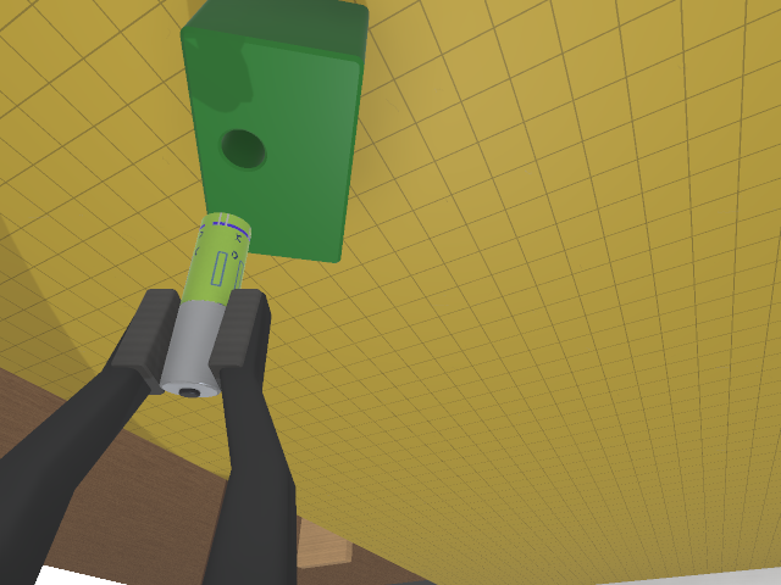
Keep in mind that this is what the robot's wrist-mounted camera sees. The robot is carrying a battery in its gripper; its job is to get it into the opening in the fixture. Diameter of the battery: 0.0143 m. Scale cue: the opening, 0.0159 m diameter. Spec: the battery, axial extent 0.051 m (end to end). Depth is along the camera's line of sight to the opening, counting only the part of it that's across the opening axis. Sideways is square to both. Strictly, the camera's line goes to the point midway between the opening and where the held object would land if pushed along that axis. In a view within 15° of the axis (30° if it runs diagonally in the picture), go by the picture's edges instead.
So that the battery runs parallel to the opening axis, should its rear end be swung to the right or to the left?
left

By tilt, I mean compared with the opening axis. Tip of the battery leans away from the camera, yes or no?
No

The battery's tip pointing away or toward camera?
toward

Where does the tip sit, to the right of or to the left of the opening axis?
right

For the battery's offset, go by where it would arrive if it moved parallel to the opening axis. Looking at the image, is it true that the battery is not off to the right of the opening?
No

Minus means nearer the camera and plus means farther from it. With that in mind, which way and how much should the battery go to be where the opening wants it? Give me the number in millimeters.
+5 mm

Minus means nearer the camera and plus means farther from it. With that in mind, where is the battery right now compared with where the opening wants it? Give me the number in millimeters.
-5 mm
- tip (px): [227, 226]
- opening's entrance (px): [242, 150]
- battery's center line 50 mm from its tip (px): [190, 390]
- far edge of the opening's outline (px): [236, 167]
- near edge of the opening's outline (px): [249, 133]
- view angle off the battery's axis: 57°
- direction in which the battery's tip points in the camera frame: [0.02, -0.88, 0.47]
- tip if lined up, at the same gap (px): [209, 231]
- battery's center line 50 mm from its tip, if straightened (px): [174, 366]
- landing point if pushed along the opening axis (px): [257, 146]
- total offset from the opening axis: 6 mm
